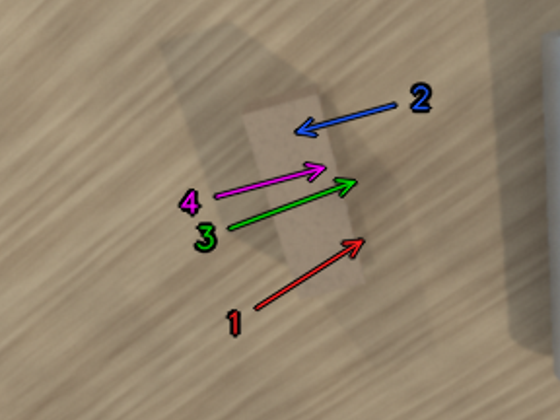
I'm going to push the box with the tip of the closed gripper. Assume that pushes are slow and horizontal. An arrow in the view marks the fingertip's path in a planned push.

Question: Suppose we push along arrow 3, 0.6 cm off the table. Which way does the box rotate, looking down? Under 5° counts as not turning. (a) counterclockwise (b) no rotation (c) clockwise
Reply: a
